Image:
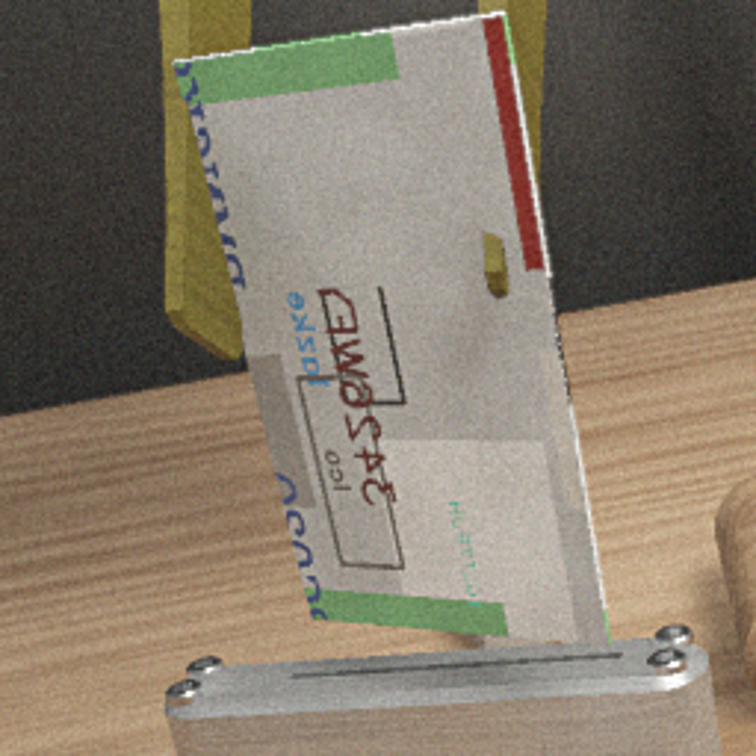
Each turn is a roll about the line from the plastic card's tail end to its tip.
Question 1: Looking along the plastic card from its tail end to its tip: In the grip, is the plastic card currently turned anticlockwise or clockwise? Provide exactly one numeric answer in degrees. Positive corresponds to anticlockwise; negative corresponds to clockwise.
-18
